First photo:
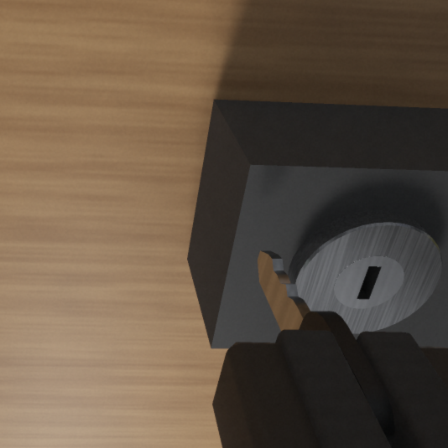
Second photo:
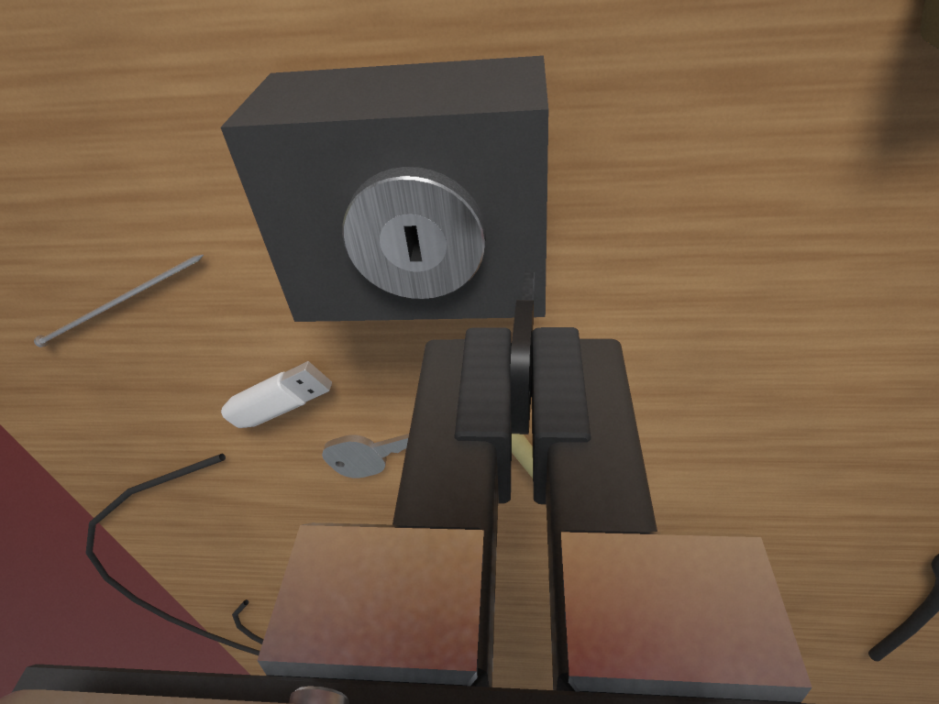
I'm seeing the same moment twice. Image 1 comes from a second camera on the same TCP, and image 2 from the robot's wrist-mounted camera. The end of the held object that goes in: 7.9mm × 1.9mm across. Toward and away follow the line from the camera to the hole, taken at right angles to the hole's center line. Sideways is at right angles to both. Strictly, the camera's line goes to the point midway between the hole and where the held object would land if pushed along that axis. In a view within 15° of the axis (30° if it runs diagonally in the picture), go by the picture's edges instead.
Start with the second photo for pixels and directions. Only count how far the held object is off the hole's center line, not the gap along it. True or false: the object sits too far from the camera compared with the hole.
True
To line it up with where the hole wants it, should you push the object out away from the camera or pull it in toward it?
Pull in
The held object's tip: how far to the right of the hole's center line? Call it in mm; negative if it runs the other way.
25
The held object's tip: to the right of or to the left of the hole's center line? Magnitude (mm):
25 mm right
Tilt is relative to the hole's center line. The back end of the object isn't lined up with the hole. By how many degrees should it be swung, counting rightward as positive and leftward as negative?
+4°
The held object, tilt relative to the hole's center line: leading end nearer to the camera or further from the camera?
Further
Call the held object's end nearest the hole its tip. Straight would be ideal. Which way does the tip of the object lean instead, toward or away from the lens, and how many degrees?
Away from the lens, 4°
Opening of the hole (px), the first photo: (368, 282)
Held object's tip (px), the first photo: (263, 255)
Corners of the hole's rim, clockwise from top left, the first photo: (368, 266), (381, 266), (369, 299), (356, 298)
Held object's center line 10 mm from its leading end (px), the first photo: (283, 297)
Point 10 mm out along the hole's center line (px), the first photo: (395, 321)
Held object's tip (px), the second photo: (529, 279)
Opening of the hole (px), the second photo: (413, 244)
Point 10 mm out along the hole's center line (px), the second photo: (406, 272)
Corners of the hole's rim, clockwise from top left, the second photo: (403, 225), (416, 225), (422, 261), (410, 261)
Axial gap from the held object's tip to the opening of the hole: 2 mm
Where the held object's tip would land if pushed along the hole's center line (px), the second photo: (529, 273)
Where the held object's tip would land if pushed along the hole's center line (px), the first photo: (260, 247)
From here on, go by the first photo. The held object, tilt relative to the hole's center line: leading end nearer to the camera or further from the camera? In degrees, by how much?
5° nearer
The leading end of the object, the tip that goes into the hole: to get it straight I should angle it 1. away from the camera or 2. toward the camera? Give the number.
1
